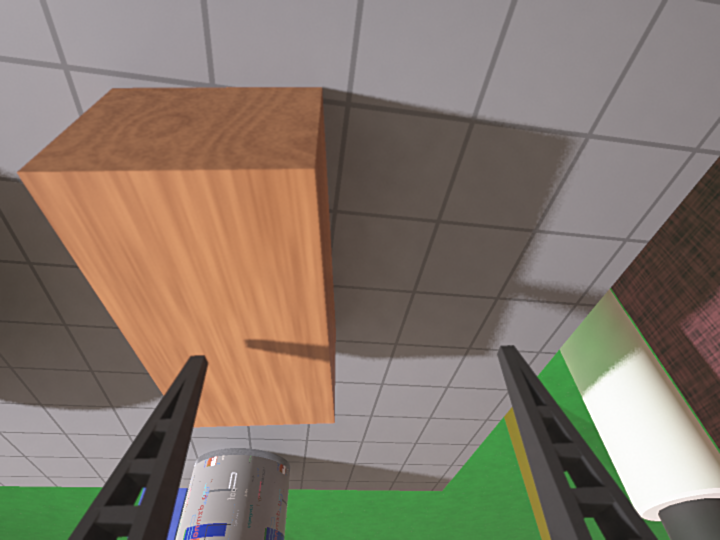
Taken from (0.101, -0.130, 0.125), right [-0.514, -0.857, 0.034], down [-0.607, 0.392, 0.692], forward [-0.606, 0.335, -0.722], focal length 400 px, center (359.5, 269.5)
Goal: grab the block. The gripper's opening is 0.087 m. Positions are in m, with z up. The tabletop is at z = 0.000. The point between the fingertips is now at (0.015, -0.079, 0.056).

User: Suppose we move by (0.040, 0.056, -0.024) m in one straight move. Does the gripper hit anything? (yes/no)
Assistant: yes

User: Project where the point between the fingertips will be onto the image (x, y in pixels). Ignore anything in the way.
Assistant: (141, 288)

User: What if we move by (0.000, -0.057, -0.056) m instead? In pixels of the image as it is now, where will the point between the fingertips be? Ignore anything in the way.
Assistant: (487, 168)

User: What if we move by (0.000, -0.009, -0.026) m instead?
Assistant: (374, 280)
